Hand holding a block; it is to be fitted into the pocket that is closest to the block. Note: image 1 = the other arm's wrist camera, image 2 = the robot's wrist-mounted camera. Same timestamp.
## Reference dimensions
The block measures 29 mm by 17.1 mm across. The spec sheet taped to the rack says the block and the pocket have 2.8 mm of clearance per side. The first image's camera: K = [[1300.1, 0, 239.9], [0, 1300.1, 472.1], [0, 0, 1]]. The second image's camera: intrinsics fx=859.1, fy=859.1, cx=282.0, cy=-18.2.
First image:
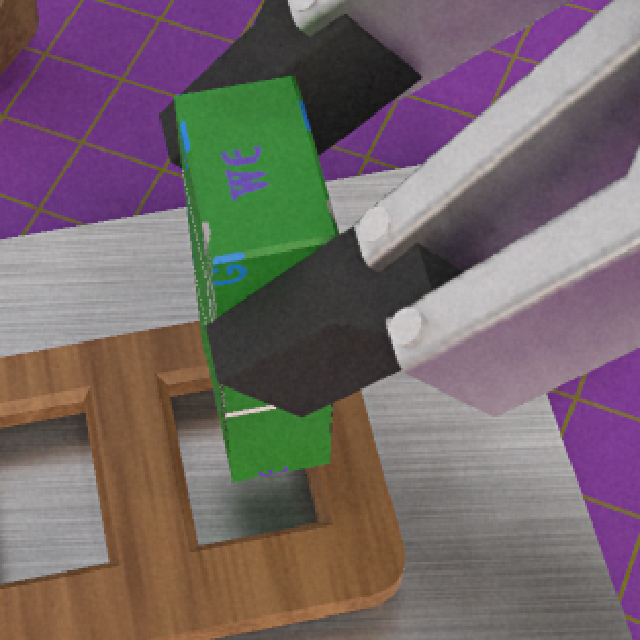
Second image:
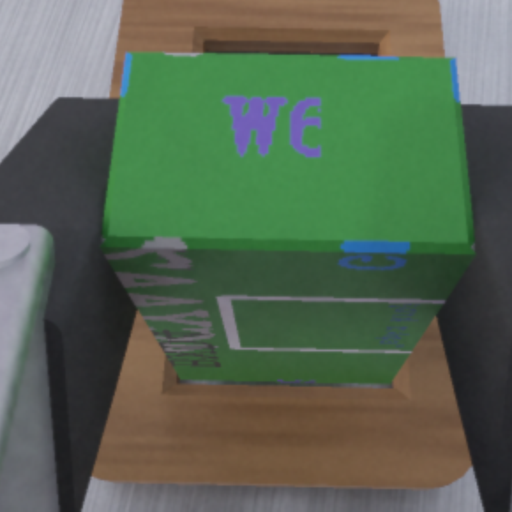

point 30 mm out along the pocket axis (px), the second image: (288,255)
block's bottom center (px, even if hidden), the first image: (264,403)
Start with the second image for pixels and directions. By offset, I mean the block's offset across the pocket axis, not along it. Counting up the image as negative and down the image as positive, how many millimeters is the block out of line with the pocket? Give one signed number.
+5 mm
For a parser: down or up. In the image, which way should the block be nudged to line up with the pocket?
up
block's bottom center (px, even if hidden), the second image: (286,318)
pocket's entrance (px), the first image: (241,447)
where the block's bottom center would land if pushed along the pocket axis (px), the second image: (286,339)
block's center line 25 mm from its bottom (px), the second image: (287,271)
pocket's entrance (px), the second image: (287,307)
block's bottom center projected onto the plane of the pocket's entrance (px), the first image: (266,443)
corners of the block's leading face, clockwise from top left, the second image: (194,260), (379,264), (384,379), (186,375)
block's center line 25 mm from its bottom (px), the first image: (261,325)
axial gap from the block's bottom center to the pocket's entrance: 15 mm
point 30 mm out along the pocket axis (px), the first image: (234,363)
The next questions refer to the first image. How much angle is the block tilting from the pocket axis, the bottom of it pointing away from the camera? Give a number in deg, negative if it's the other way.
0
